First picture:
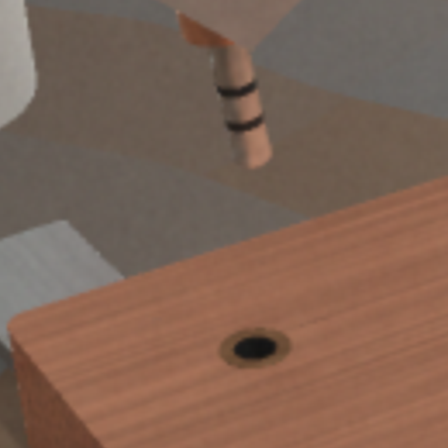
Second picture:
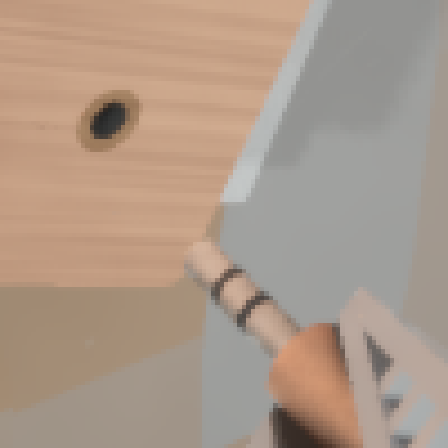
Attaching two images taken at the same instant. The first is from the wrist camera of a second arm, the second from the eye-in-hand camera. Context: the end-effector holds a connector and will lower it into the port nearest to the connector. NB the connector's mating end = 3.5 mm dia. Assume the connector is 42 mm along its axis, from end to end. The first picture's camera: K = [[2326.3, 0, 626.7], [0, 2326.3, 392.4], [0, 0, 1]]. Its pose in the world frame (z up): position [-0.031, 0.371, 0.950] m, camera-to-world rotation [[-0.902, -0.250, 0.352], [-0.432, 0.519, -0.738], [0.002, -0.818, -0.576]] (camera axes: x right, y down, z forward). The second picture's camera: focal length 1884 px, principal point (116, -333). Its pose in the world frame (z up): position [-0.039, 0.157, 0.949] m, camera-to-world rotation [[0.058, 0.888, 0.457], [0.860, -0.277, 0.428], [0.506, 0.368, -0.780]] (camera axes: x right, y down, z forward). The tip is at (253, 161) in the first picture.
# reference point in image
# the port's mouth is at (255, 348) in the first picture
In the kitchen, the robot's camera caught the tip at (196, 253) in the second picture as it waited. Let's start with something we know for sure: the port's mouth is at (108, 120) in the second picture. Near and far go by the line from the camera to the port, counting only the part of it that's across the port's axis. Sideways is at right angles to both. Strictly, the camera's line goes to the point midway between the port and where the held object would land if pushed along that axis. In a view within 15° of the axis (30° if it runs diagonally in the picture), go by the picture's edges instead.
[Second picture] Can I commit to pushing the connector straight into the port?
No. Swing the connector's tail end 3° to the left and 5° nearer to the camera, pivoting on its tip. Shift the connector 2 mm to the right and 1 mm further from the camera. Then slide it straight in.
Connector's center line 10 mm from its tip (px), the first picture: (232, 65)
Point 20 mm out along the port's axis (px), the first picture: (235, 164)
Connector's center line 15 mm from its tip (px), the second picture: (311, 369)
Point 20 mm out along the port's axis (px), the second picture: (226, 249)
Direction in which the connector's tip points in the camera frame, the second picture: [-0.58, -0.40, 0.71]
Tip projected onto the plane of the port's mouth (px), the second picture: (85, 128)
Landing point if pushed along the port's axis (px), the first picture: (271, 336)
